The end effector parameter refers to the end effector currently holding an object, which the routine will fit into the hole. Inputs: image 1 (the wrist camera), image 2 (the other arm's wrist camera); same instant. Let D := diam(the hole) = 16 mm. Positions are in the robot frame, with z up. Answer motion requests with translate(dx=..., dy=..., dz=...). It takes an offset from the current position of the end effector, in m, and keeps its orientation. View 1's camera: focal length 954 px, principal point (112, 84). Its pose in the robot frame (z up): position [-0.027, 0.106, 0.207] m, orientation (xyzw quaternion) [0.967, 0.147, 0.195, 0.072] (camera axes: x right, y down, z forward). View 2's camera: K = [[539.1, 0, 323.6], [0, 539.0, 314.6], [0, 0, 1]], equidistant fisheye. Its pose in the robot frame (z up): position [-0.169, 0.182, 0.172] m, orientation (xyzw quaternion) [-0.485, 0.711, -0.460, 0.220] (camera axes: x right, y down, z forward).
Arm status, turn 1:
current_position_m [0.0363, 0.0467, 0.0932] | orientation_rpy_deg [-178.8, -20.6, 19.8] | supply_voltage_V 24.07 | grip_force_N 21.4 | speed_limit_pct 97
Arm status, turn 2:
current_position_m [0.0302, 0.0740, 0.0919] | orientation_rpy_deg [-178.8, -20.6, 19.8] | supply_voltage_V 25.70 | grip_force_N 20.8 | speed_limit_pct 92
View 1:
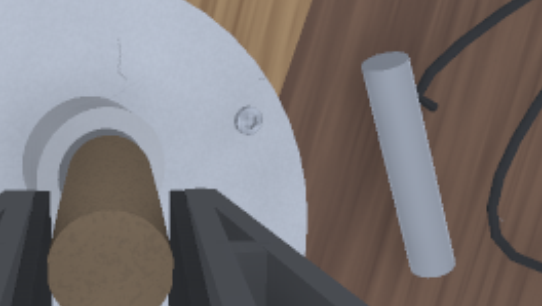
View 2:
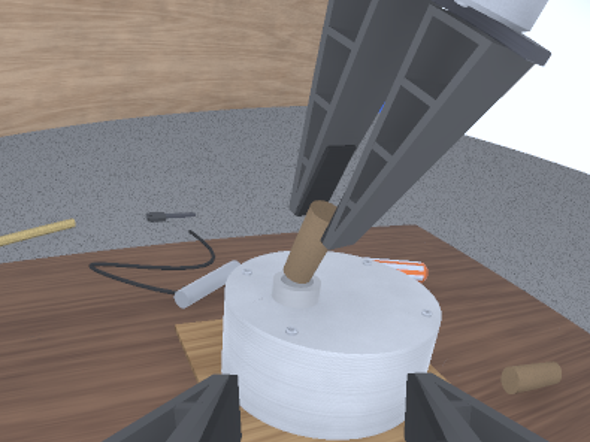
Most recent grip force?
20.8 N
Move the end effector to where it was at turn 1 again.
translate(dx=0.0061, dy=-0.0273, dz=0.0013)
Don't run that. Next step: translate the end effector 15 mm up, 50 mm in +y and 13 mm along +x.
translate(dx=0.0130, dy=0.0500, dz=0.0150)
